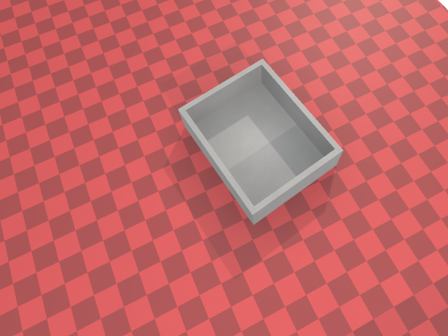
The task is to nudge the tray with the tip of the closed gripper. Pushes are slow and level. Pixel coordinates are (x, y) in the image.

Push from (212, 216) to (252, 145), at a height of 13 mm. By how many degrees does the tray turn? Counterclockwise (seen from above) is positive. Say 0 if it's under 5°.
0
